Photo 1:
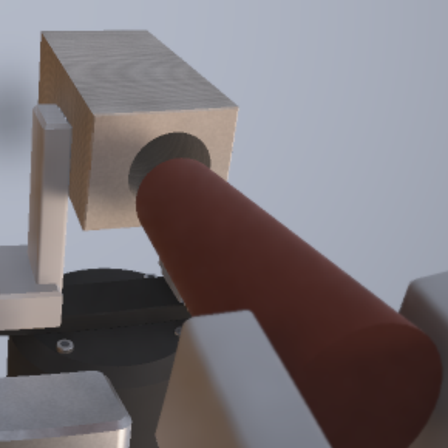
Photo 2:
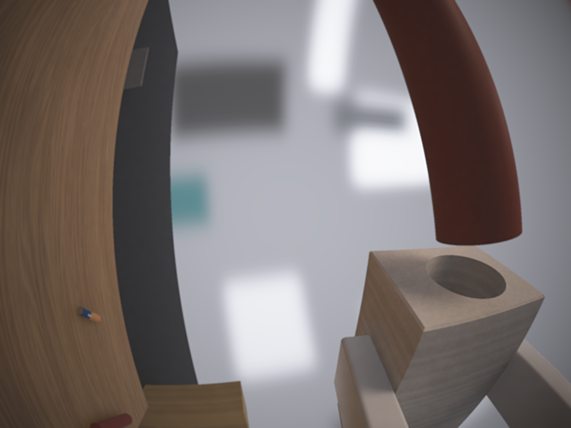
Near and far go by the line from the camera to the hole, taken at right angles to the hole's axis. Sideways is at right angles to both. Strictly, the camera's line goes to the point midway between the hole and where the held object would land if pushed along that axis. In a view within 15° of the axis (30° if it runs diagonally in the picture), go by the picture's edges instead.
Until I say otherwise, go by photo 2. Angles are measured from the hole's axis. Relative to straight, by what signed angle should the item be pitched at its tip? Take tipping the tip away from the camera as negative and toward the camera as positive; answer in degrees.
-4°
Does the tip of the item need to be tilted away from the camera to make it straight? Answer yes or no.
yes
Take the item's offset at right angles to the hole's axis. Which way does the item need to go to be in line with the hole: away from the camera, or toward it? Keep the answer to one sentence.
It needs to go away from the camera.
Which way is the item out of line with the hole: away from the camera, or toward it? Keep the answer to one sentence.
It is out of line toward the camera.
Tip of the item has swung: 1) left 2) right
2
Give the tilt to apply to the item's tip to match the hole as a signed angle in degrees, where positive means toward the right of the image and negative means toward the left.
-17°
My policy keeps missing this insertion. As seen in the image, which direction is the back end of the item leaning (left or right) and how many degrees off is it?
Left, 17 degrees
